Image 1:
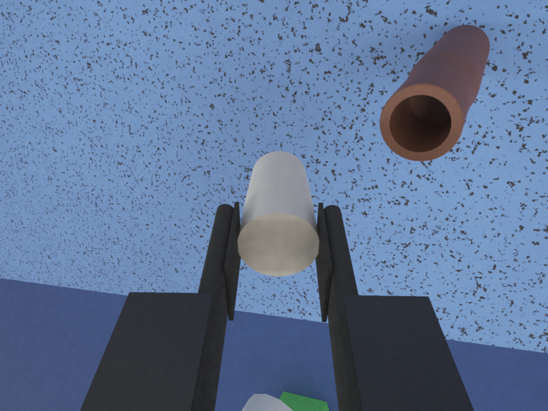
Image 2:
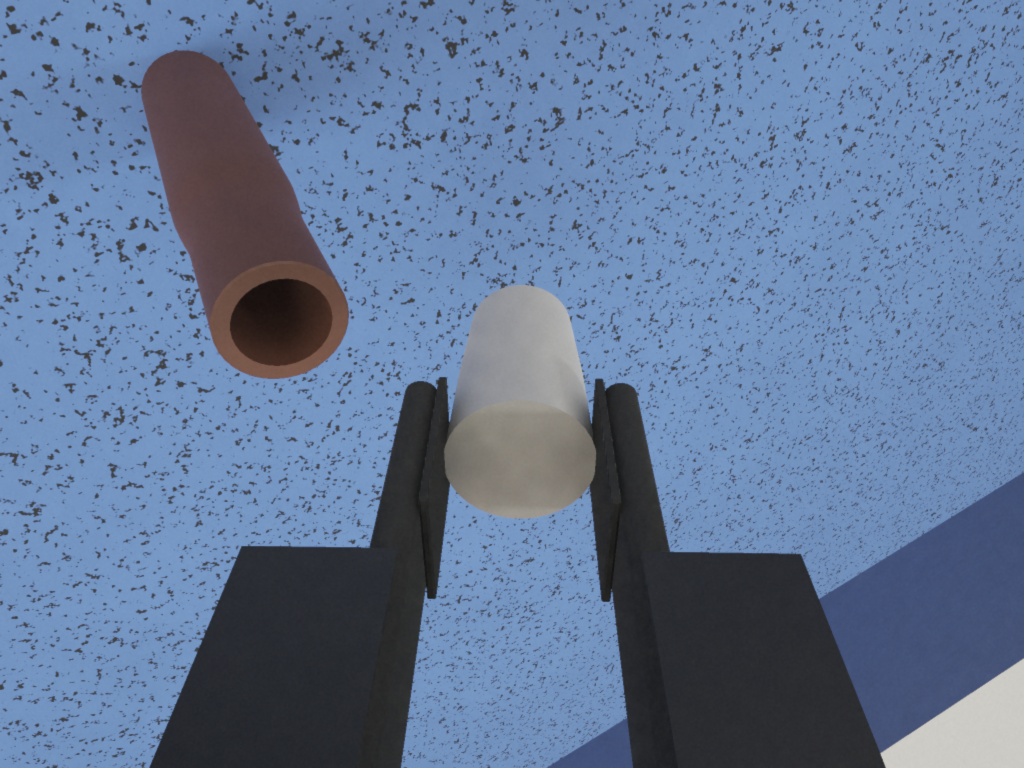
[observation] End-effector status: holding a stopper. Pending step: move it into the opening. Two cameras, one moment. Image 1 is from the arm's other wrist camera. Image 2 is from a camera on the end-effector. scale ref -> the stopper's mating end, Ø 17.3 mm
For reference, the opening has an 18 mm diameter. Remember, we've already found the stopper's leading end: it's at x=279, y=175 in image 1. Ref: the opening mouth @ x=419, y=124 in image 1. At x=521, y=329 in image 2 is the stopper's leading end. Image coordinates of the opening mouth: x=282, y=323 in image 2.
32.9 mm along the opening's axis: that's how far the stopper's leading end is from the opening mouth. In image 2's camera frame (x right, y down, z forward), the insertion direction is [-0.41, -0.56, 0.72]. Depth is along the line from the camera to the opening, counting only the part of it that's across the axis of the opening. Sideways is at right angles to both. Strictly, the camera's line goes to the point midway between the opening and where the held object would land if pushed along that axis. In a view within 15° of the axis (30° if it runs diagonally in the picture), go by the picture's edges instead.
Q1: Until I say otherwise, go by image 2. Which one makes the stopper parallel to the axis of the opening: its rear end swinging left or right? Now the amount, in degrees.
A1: right, 22°

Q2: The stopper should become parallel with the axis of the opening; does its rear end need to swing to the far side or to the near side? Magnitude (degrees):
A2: far side, 13°

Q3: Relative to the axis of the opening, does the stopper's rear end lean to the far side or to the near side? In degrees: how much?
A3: near side, 13°

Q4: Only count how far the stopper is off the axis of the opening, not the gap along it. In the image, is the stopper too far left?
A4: No

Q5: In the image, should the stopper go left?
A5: Yes
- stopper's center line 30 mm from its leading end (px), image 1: x=278, y=241
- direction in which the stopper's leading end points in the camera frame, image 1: [0.02, -0.57, 0.82]
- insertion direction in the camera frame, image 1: [0.45, -0.45, 0.77]
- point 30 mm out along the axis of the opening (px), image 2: x=323, y=423
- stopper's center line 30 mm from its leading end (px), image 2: x=520, y=453
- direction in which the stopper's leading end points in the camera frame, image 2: [0.02, -0.57, 0.82]
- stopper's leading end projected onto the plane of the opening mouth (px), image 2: x=444, y=239
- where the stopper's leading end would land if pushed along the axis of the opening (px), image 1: x=320, y=138

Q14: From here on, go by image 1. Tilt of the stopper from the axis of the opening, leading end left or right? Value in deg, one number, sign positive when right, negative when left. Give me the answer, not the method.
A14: -26

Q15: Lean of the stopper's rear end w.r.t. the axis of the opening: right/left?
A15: right

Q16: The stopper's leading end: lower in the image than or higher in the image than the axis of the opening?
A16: lower

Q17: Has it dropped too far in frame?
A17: Yes
